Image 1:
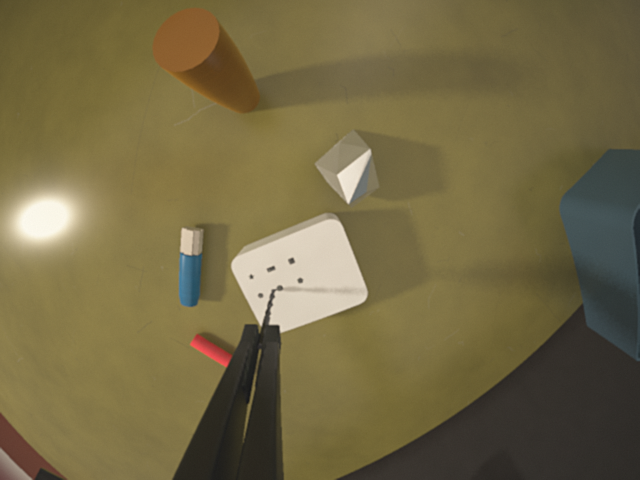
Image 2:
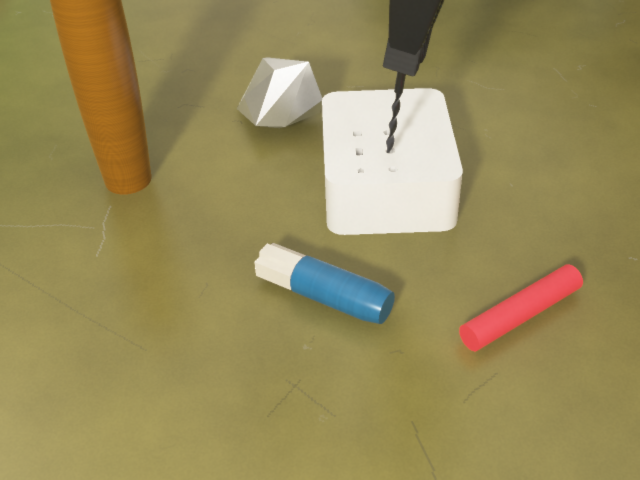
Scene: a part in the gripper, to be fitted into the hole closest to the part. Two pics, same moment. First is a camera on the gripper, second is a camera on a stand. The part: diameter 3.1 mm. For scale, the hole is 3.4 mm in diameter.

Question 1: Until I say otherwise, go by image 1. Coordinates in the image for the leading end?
(274, 290)
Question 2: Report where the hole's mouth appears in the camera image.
(280, 288)
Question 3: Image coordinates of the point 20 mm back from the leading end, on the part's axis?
(269, 310)
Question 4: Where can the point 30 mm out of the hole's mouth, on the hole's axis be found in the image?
(273, 313)
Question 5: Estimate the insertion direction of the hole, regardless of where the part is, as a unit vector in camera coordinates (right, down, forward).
[-0.02, -0.22, 0.97]
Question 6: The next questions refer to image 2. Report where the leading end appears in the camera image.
(388, 150)
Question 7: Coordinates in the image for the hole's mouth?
(390, 150)
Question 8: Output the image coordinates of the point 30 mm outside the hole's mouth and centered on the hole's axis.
(392, 80)
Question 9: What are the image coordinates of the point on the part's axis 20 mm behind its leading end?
(395, 106)
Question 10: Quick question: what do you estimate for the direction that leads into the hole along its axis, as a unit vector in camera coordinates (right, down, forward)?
[0.03, 0.75, 0.67]
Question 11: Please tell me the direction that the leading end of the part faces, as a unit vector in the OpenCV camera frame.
[-0.07, 0.71, 0.70]
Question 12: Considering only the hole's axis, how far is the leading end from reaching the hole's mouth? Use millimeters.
1.9 mm
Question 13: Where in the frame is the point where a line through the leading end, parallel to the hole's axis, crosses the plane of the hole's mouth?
(388, 155)
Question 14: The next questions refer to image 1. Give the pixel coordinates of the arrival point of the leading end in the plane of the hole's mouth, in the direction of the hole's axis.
(274, 288)
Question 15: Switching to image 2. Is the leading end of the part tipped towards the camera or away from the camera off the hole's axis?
Away
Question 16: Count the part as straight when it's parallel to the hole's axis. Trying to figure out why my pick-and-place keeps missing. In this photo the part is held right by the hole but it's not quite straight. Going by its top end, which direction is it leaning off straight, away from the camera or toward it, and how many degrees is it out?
Toward the camera, 2°
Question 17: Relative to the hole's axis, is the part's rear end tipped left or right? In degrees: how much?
6° right
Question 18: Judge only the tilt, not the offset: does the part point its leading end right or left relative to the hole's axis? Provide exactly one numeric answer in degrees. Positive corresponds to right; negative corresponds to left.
-6
